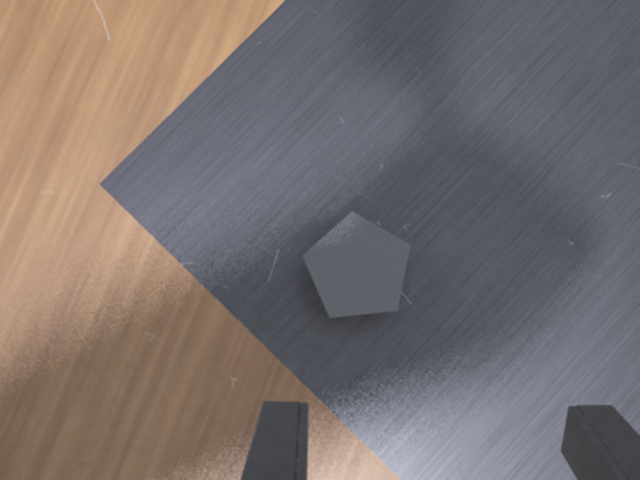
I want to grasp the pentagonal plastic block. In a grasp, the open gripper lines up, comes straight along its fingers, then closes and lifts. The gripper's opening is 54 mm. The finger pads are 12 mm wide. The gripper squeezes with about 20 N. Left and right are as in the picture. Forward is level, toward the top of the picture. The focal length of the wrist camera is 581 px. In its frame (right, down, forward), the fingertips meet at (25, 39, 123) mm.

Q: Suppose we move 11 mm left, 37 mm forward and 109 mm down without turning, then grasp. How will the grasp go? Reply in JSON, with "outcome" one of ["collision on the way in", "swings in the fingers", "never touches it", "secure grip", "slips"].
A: {"outcome": "secure grip"}

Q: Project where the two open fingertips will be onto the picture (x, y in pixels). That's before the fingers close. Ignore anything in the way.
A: (286, 274) and (419, 276)

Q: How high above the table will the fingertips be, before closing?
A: 18 mm

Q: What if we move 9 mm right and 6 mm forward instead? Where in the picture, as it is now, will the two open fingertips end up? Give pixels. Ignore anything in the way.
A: (352, 395) and (606, 398)

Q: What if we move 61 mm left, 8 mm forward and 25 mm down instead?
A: (70, 373) and (282, 376)

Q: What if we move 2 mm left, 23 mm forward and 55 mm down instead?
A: (306, 311) and (480, 313)
